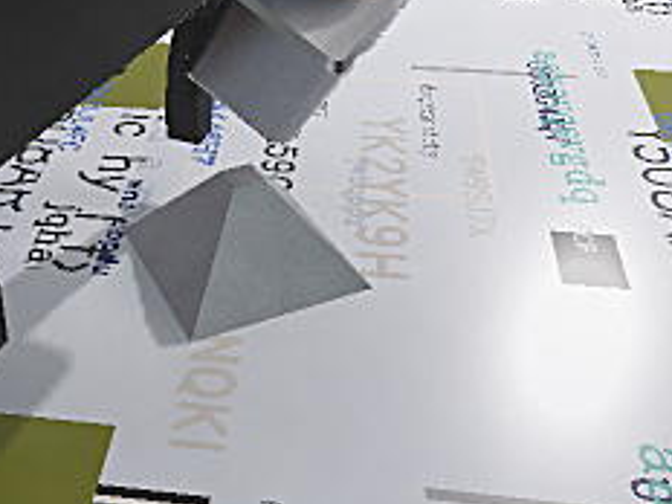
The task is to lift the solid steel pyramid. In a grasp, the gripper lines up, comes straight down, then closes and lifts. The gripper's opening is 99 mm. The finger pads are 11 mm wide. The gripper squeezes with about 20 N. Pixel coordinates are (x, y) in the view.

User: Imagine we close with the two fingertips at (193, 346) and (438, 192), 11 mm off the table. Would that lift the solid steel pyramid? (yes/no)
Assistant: no
